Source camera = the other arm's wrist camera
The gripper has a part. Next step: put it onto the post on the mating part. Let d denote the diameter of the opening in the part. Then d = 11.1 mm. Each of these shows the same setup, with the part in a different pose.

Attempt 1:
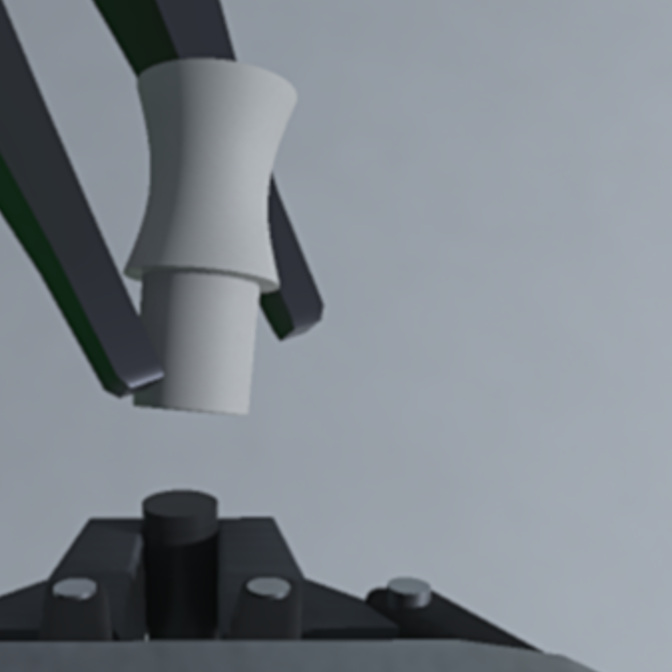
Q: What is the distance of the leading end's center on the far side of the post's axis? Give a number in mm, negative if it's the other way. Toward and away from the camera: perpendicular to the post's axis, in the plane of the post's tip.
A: -1.1
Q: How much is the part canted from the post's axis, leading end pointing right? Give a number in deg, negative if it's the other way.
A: -5.6
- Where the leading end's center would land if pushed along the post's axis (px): (191, 505)

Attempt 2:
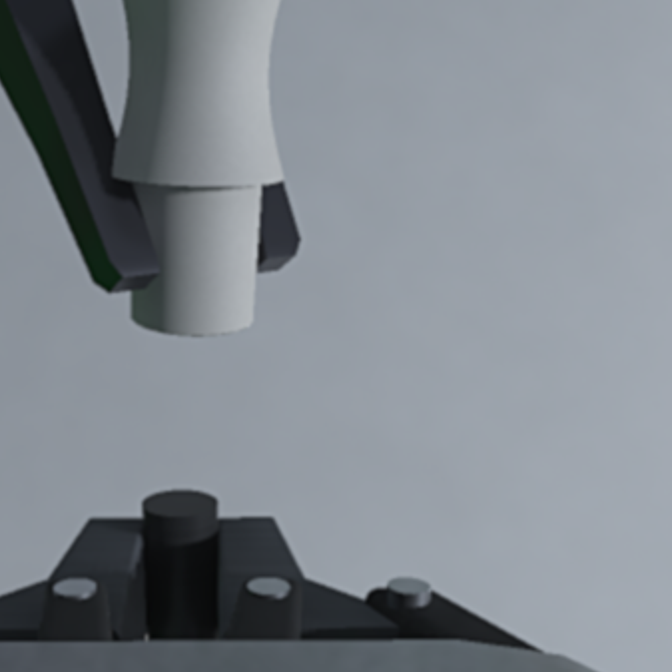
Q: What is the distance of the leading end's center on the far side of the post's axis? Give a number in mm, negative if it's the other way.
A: -2.5
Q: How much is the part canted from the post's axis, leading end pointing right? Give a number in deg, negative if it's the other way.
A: -2.2
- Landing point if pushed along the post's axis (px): (193, 508)

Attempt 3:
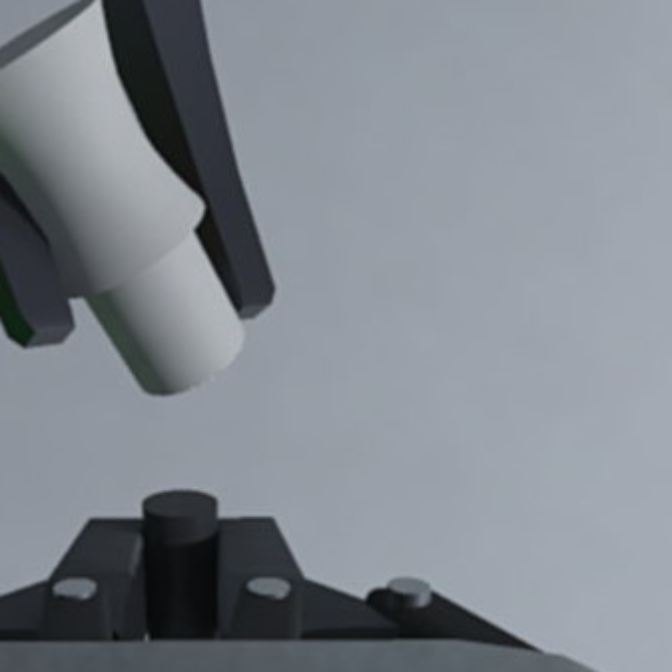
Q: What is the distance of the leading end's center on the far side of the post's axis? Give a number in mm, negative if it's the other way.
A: -0.6
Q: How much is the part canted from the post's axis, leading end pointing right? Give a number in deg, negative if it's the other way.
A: 26.6
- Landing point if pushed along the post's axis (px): (193, 503)

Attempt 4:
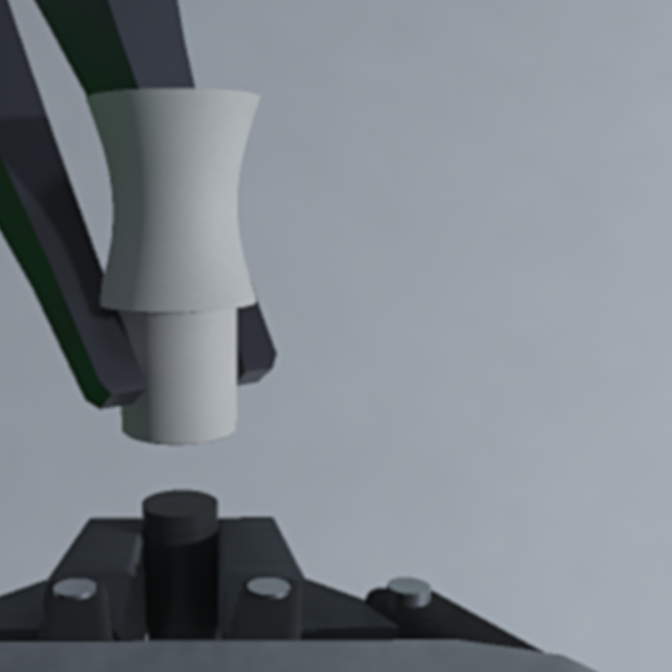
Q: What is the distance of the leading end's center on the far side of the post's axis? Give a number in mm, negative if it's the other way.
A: 0.0
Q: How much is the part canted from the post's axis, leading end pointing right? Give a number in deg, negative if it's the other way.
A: 0.0
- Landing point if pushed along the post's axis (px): (180, 502)

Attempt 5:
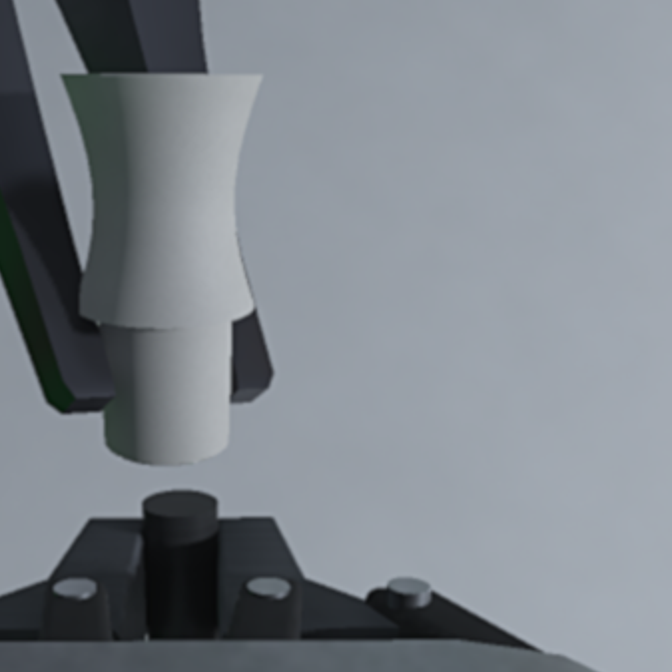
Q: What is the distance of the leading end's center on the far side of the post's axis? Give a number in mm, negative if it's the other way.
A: -9.4
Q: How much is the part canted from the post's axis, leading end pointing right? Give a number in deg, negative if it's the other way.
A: -0.6
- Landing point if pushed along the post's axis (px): (168, 527)

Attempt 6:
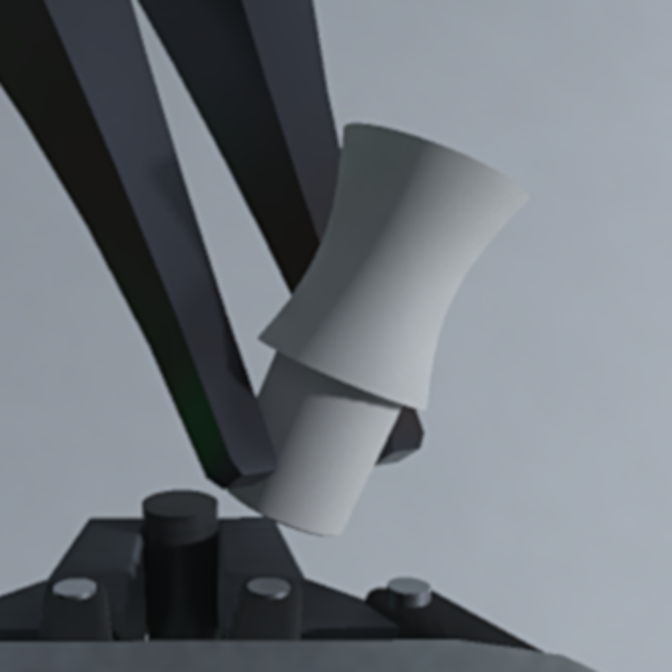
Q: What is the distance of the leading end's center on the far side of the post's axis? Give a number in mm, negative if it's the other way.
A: -16.5
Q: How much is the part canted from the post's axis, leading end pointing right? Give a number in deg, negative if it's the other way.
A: -21.9
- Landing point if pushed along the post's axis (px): (279, 550)

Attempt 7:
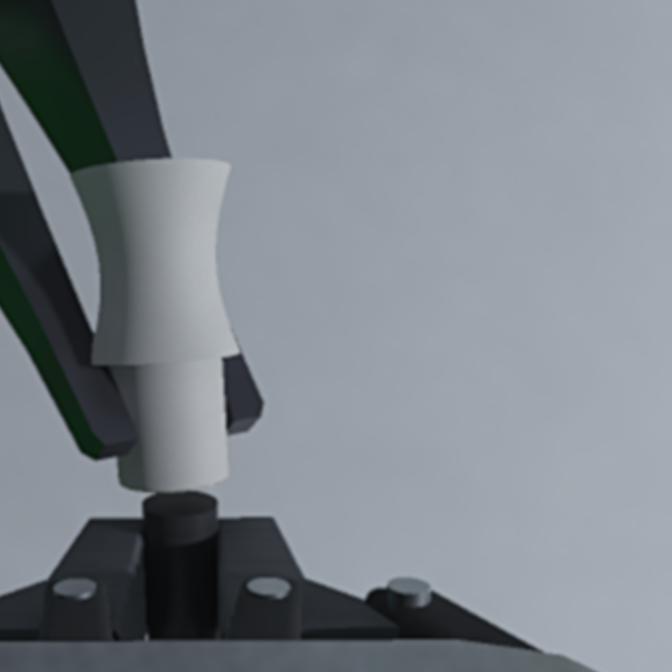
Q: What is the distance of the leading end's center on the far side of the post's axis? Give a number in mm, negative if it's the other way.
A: 1.3
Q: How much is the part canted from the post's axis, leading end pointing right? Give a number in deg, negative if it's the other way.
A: 3.1
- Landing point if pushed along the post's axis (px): (173, 499)
